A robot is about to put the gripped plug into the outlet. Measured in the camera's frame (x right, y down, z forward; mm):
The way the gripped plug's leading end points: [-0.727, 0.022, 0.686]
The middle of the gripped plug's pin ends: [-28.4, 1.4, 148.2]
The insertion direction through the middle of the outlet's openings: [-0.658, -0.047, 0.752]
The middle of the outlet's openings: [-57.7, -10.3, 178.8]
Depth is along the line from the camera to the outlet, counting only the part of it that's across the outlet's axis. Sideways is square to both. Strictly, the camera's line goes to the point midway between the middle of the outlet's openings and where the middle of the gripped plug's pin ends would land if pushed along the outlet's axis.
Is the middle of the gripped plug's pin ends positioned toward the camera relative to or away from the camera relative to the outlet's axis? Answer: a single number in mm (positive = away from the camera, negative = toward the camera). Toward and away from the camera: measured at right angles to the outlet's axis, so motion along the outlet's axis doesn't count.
2.2
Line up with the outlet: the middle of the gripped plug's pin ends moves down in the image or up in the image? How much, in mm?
9.7 mm up
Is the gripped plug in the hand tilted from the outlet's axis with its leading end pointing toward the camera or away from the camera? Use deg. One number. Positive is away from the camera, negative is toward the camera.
-5
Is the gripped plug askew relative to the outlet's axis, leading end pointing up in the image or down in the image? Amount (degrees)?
4 degrees down
